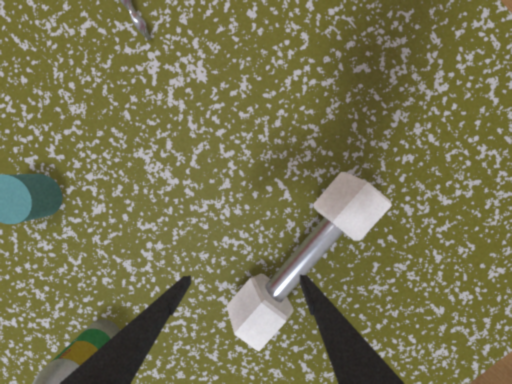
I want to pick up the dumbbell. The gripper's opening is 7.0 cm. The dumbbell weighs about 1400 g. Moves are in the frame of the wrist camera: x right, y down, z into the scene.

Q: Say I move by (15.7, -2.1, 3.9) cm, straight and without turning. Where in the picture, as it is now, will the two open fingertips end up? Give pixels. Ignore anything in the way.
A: (392, 233) and (476, 233)

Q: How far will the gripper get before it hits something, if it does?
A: All the way

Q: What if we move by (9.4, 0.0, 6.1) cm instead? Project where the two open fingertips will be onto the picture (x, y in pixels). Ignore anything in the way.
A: (310, 251) and (384, 250)

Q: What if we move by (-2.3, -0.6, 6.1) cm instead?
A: (188, 245) and (261, 244)
